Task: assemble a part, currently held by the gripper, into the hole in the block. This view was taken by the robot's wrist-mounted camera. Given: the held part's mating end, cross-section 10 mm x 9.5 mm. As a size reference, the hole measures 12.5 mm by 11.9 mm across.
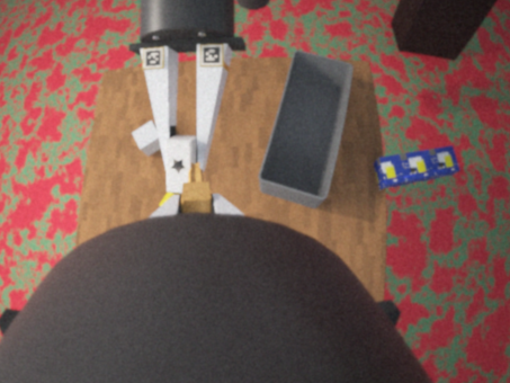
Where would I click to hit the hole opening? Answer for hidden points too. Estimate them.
[178, 165]
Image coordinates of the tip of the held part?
[195, 167]
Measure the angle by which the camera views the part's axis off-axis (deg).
13.2 degrees
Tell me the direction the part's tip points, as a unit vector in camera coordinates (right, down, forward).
[0.01, -0.34, 0.94]
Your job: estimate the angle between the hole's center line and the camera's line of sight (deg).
21.9 degrees
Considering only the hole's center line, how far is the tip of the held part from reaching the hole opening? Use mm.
1.2 mm
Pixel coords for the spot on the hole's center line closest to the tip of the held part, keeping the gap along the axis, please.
[177, 166]
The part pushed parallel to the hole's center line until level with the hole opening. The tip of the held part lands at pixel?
[195, 167]
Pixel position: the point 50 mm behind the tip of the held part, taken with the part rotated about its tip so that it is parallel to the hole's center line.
[172, 187]
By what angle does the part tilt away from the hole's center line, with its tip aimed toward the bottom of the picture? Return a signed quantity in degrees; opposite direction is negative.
0.0
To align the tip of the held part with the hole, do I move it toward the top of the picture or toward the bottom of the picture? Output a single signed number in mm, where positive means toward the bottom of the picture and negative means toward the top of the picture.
-0.4
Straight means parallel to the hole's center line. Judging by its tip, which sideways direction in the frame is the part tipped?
Left
